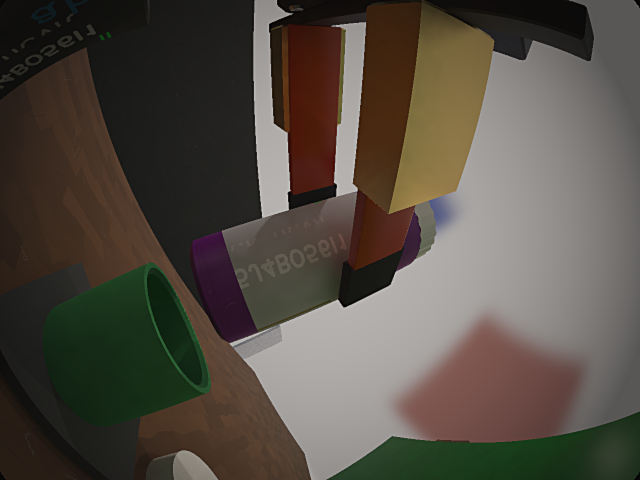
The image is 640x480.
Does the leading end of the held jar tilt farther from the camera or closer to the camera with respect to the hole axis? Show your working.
Leading end at (207, 293)
50 mm back along its center line: (310, 256)
If it were straight, that would be at (306, 250)
The difference has a component of 1.9 px closer to the camera
At about 0.74 px/mm, that's 1.9 / 0.74 = 2.6 mm
Its rear end leans asin(2.6 / 50) = 3° that way, so its leading end points farther from the camera
So: Farther

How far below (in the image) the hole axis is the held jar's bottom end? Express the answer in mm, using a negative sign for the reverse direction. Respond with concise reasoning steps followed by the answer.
Leading end at (207, 293), hole at (178, 327)
Gap along the axis ≈ 17.1 mm
Pushed straight in, it lands at (173, 307)
Its miss has a component of 20.4 px up in the image
Scale that way ≈ 2.39 px/mm
Offset = 20.4 / 2.39 = 8.5 mm
So: -8.5

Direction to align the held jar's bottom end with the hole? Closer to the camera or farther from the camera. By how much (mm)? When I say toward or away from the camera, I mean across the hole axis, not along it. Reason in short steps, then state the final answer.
Leading end at (207, 293), hole at (178, 327)
Gap along the axis ≈ 17.1 mm
Pushed straight in, it lands at (173, 307)
Its miss has a component of 2.9 px farther from the camera
Scale that way ≈ 0.54 px/mm
Offset = 2.9 / 0.54 = 5.4 mm
So: Closer, 5.4 mm
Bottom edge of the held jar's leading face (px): (225, 339)
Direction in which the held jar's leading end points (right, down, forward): [-0.88, 0.31, -0.35]
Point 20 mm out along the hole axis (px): (220, 309)
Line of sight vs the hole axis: 76°
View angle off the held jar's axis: 82°
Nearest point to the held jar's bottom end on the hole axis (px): (214, 312)
